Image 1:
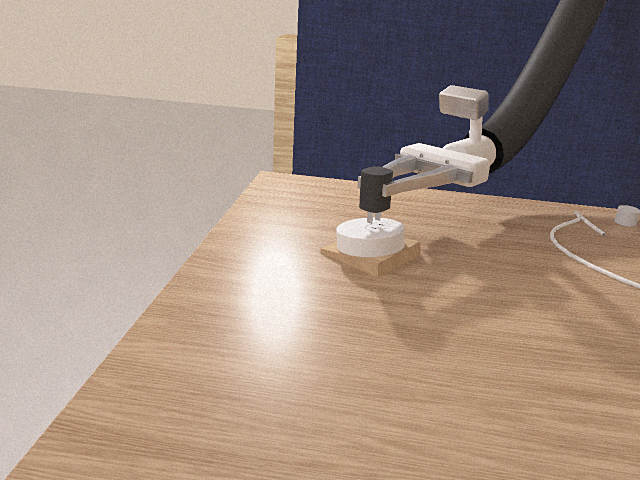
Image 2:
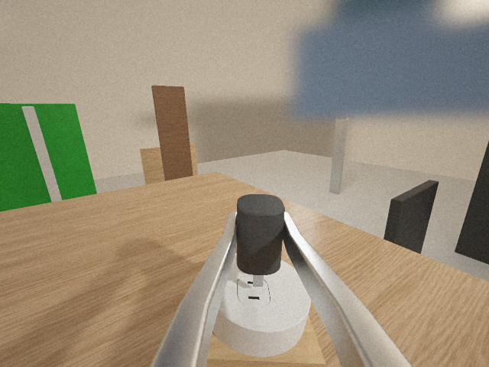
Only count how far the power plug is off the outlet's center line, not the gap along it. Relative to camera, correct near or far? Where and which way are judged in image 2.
Near
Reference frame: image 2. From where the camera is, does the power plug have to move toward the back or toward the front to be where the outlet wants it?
front
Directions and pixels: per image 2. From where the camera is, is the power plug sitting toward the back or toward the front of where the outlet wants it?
back
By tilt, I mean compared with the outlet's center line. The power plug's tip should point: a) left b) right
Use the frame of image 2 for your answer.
a
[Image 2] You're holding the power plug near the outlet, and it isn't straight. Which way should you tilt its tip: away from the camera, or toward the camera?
toward
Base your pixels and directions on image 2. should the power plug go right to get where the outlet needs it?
no
